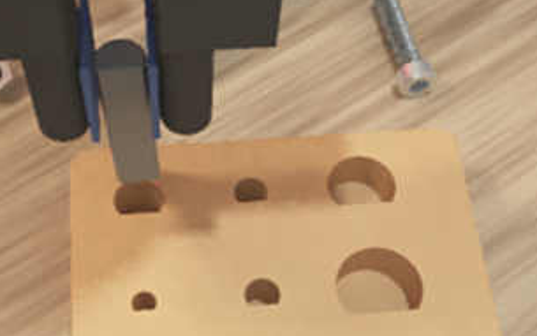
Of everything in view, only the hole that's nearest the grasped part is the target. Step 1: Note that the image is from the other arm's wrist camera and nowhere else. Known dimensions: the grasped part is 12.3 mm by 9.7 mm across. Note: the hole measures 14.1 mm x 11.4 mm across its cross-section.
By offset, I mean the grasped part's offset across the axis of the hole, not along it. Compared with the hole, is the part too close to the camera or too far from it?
Too far
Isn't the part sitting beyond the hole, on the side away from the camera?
Yes
